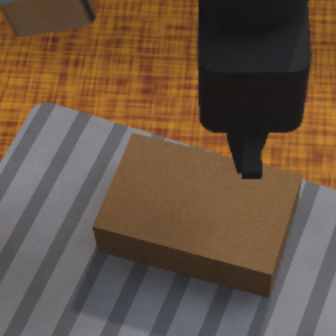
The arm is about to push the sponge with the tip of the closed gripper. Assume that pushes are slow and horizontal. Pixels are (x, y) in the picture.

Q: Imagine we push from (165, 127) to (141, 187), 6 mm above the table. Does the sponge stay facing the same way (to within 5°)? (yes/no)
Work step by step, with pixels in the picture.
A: In the picture, it goes mostly down.
The center of mass is at (199, 213). Projected to the push's height, it's at (199, 221).
The push's line passes left of the center of mass.
Pushing down, left of the center of mass, turns it counterclockwise.
Answer: no
